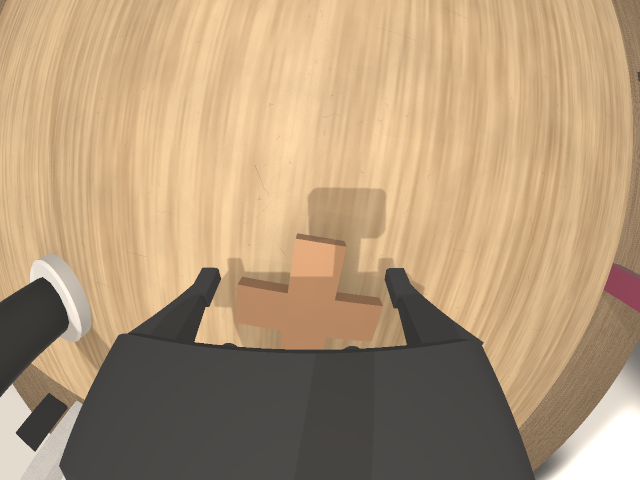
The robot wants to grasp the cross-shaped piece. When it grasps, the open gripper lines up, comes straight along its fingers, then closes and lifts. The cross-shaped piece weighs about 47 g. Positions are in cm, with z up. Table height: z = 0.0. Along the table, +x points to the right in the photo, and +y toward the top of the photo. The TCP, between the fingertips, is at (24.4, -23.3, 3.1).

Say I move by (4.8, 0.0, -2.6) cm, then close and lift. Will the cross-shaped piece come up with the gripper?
No

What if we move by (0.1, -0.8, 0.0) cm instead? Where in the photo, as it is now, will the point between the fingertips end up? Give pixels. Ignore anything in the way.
(304, 289)

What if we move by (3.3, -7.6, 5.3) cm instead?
(369, 450)

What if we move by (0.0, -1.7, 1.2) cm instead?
(300, 317)
